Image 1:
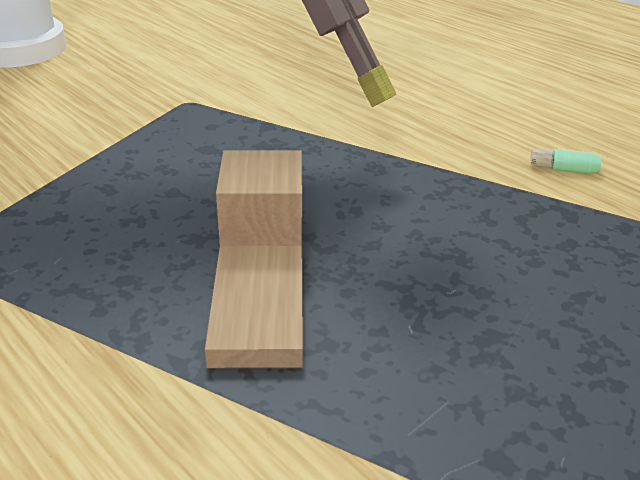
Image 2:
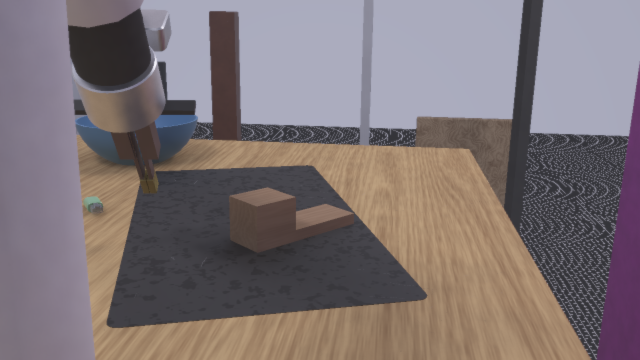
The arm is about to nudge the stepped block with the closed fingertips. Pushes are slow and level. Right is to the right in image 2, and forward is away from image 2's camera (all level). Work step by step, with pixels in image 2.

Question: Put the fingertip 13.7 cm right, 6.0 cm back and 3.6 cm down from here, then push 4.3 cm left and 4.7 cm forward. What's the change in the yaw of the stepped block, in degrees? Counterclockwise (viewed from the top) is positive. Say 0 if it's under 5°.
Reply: Center of mass: (278, 219)
Path: (283, 244) to (243, 227)
Looking along the push, its line passes 4.2 cm left of the center of mass.
Pushing on the left turns it clockwise.
Answer: -25
